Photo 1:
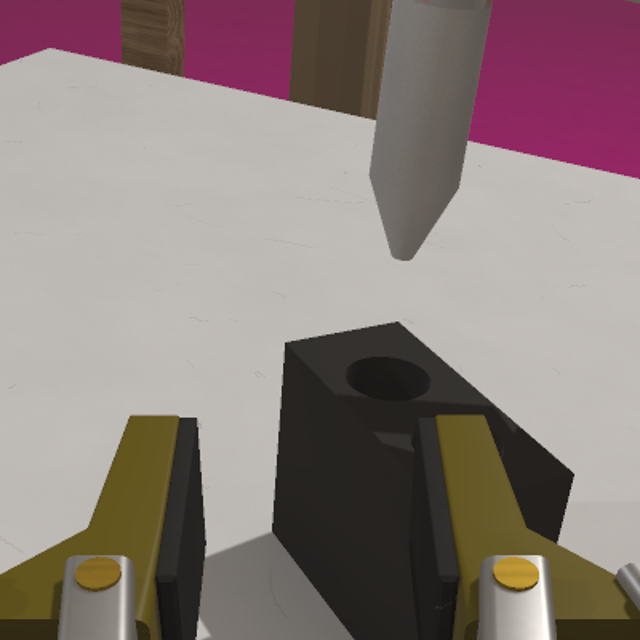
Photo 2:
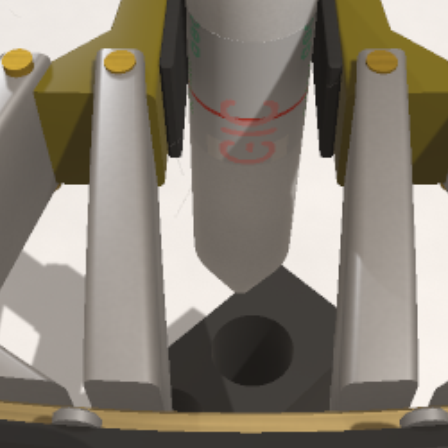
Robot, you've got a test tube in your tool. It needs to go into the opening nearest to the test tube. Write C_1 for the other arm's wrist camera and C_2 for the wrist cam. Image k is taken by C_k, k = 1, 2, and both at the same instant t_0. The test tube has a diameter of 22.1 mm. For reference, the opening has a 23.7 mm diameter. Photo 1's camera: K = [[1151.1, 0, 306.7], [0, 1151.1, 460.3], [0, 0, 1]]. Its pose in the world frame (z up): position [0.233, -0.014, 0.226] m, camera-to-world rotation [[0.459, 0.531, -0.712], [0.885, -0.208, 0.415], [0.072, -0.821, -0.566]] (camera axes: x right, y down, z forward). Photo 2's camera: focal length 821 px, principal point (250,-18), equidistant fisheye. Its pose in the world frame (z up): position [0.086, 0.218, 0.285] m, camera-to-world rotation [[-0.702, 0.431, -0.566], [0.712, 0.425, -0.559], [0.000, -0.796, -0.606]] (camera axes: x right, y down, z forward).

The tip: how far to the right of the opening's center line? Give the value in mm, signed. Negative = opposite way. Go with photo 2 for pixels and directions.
-3.1

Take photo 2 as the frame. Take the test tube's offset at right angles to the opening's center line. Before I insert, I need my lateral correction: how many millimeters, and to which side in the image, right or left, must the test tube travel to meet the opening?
3.1 mm, right

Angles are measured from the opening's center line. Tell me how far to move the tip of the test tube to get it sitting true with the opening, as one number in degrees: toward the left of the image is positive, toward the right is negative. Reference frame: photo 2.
-1.7°

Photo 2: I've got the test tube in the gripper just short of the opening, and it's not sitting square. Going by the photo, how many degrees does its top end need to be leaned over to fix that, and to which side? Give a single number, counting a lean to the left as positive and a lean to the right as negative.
1.7°

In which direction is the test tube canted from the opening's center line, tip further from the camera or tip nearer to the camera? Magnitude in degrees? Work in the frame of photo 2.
1.2° further

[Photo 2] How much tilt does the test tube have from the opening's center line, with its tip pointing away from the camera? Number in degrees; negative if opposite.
1.2

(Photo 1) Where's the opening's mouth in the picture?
(387,378)

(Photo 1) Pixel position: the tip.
(402,256)

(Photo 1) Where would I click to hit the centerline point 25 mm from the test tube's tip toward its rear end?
(417,159)

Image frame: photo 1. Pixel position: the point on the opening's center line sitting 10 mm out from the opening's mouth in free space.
(392,346)

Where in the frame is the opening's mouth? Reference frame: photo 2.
(252,350)

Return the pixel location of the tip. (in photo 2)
(240,284)

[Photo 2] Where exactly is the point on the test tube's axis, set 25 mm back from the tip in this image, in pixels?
(242,229)

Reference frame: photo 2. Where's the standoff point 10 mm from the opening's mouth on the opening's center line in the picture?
(252,334)

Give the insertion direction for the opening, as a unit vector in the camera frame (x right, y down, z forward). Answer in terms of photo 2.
[0.00, 0.80, 0.61]

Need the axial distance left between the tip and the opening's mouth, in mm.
37.4

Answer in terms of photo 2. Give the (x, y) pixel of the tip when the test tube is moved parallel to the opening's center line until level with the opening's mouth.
(241,350)

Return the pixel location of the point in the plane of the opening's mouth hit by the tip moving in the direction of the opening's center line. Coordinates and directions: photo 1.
(385,383)
